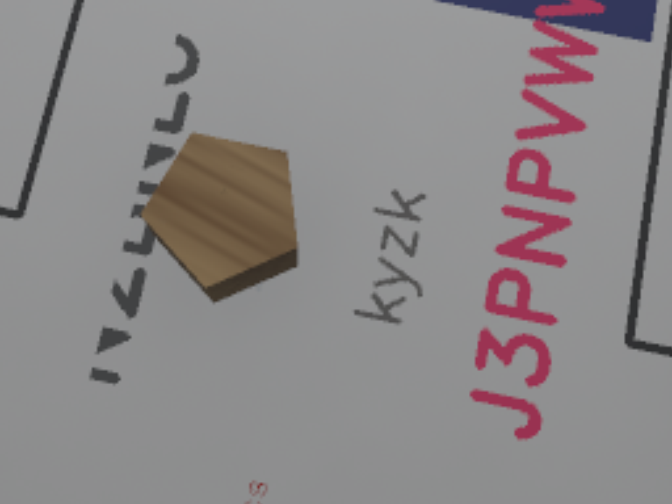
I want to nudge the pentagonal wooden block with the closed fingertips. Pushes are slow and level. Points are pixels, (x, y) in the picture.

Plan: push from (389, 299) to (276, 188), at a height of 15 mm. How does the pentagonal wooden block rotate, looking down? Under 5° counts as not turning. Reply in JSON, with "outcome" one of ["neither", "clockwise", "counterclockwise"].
{"outcome": "counterclockwise"}
